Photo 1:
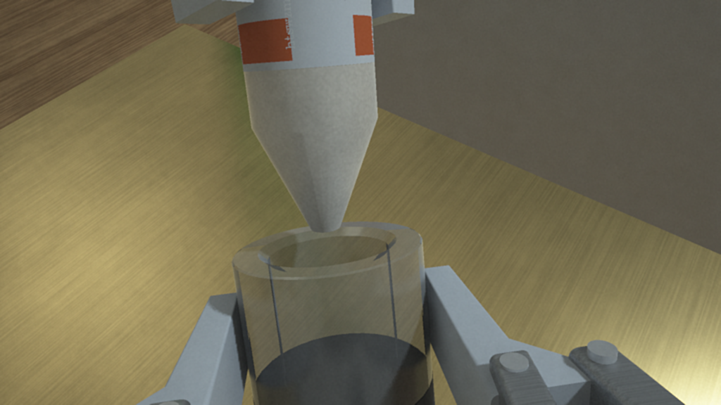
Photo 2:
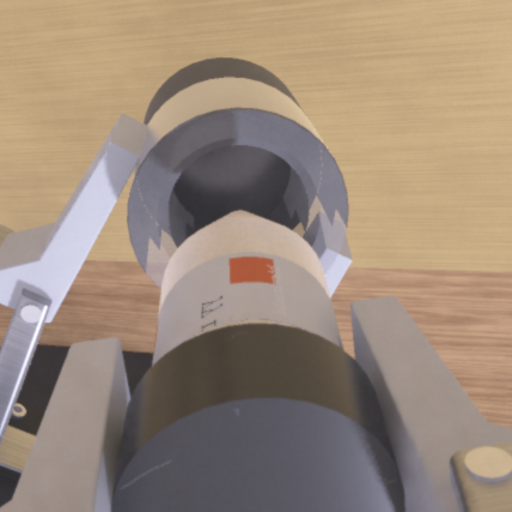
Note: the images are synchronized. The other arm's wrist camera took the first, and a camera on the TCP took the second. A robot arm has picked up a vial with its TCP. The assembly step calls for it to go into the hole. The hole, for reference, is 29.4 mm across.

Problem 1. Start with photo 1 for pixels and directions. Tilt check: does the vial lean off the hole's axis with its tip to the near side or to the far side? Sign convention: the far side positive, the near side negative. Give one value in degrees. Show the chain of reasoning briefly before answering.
Tip at [325, 227]
50 mm back along its center line: [303, 2]
If it were straight, that would be at [299, 7]
The difference has a component of 5.6 px to the near side
At about 1.05 px/mm, that's 5.6 / 1.05 = 5.3 mm
Its back end leans asin(5.3 / 50) = 6° that way, so its tip points to the far side
So: 6

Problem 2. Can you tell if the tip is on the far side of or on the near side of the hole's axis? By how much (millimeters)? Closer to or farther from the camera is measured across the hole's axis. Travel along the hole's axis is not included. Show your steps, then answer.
Photo 1: tip at [325, 227], hole at [327, 244]
Photo 2: tip at [239, 226], hole at [239, 217]
Let g be the gap along the axis, d the offset away from photo 1's camera, and s the offset to the right in photo 1
s ≈ 0.0 mm
In photo 1 it looks 4.1 mm out along the axis: 0.96 g + 0.27 d = 4.1
In photo 2 it looks 1.8 mm out along the axis: 0.34 g - 0.73 d + 0.59 s = 1.8
Solving: g = 4.4 mm, d = -0.4 mm
So: Near side, 0.4 mm
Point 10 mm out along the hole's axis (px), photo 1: [323, 204]
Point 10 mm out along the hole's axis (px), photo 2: [243, 234]
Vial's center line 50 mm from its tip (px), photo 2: [250, 382]
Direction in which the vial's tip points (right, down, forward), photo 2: [-0.07, -0.38, 0.92]
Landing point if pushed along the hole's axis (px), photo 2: [238, 219]
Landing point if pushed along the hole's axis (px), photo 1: [327, 244]

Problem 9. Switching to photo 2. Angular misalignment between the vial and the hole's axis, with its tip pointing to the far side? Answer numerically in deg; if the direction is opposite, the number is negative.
-5

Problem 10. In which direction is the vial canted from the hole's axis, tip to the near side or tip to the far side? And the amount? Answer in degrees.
Near side, 5 deg
